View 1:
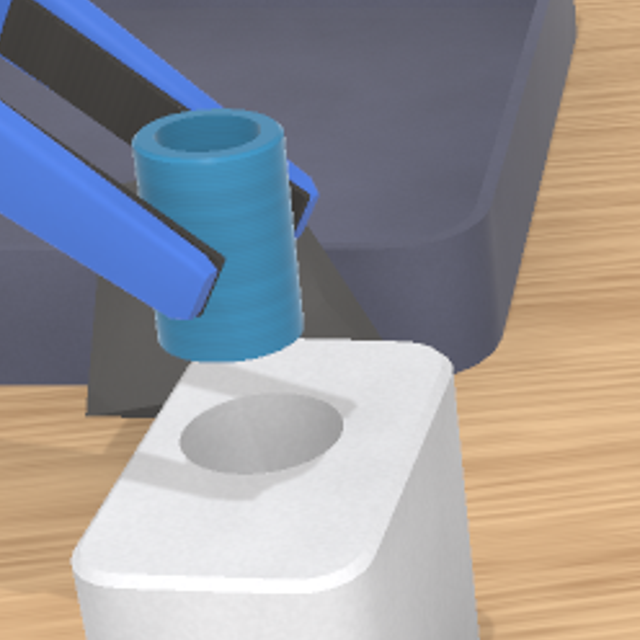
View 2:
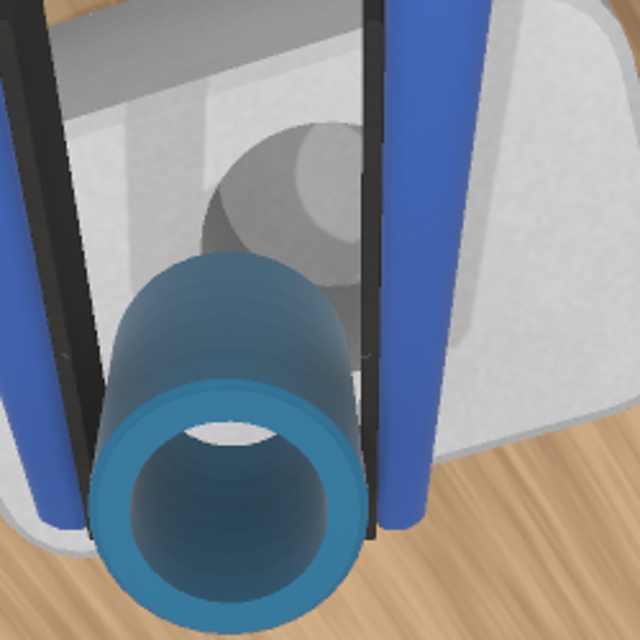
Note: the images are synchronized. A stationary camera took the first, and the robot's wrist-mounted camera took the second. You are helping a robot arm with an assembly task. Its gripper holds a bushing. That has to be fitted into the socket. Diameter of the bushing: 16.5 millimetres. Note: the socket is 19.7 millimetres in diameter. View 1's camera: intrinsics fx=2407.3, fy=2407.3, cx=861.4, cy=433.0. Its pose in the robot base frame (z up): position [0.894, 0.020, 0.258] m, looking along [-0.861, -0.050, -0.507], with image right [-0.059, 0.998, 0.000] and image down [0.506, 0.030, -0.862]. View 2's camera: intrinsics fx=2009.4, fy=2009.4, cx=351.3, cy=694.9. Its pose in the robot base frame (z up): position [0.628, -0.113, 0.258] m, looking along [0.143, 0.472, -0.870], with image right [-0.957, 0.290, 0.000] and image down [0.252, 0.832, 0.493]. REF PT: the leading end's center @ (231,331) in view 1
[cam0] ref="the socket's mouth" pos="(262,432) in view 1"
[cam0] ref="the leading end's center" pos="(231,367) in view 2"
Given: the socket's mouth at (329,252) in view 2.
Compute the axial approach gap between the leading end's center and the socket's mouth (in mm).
17.9

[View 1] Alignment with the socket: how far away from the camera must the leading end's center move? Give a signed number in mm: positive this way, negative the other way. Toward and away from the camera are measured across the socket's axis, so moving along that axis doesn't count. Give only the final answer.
7.0

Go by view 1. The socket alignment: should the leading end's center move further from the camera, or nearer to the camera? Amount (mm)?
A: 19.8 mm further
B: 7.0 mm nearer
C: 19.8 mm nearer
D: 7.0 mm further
D

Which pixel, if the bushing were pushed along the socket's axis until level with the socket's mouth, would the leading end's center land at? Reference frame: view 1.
(251,462)

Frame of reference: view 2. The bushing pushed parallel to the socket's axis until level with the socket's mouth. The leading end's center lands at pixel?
(243,286)

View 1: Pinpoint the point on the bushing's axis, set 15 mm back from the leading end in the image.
(217,212)

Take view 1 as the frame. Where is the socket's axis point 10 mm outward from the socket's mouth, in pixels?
(251,361)

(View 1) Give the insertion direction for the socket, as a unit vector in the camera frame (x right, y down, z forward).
[0.00, 0.86, 0.51]

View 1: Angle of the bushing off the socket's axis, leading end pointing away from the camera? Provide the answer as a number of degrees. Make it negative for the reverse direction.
-2

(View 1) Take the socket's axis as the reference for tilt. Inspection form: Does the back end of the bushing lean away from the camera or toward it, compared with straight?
The back end leans 2° away from the camera.

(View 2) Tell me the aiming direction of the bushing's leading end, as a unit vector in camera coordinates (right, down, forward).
[-0.05, -0.49, 0.87]

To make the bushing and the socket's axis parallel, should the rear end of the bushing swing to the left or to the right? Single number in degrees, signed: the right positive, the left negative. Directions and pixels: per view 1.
-2

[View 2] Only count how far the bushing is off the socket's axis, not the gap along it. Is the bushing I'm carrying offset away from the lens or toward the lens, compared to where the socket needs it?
It's offset away from the lens.
